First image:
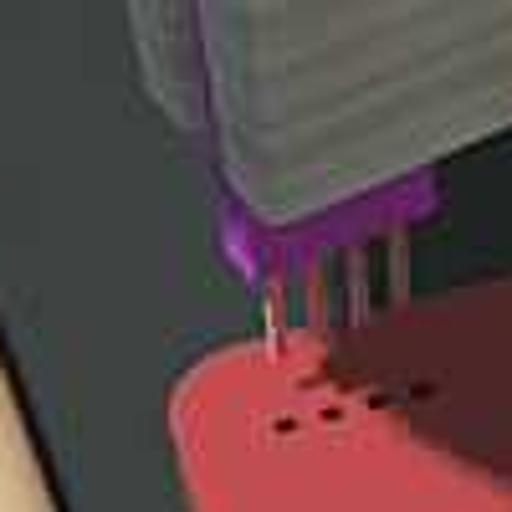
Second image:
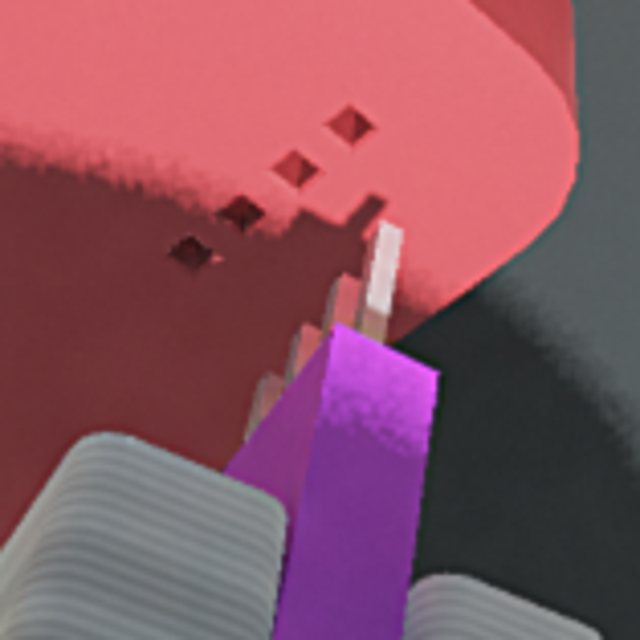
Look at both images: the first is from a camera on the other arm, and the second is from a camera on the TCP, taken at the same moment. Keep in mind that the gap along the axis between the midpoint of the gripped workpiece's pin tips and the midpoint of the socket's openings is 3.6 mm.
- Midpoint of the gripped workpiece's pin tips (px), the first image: (341,328)
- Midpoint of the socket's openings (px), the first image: (354,406)
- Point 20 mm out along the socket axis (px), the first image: (320,190)
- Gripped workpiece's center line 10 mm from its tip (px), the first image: (330,224)
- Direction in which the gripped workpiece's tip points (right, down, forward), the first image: [0.04, 0.58, 0.81]
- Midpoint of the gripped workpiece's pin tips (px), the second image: (327,310)
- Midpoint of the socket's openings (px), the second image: (268,194)
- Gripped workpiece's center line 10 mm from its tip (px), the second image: (294,471)
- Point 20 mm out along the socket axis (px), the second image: (211,526)
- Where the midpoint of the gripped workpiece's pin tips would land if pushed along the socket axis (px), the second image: (334,258)
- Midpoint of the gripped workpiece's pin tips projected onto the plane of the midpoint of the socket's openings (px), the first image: (347,366)
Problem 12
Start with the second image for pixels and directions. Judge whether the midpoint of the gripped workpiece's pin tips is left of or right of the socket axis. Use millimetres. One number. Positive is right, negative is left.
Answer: 3.3
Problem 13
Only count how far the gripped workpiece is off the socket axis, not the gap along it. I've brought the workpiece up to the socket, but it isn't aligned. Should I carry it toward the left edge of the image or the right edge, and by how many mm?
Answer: The left edge, 3.3 mm
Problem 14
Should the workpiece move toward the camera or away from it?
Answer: toward
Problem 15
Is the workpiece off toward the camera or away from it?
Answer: away
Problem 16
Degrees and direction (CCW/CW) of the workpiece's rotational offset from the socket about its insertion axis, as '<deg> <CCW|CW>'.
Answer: 15 CCW
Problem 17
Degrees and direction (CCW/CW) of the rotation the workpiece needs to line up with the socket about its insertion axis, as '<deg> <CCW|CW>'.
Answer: 15 CW
